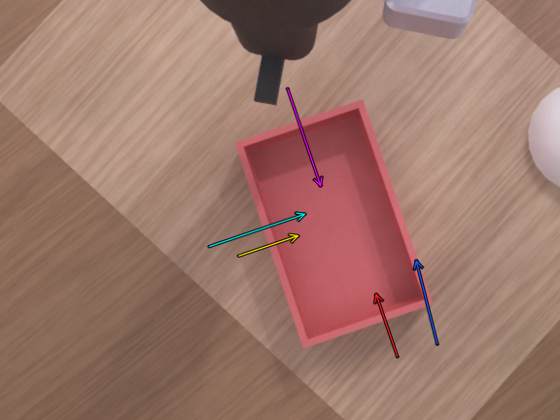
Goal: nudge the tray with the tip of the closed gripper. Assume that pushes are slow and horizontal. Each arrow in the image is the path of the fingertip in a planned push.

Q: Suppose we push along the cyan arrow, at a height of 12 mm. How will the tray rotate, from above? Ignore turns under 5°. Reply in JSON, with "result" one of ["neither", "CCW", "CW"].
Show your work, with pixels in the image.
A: The push goes from (208, 246) to (304, 214).
In the image, it goes mostly right.
The center of mass is at (333, 223).
The push's line passes above the center of mass.
Pushing right, above the center of mass, turns it clockwise.
Answer: {"result": "CW"}
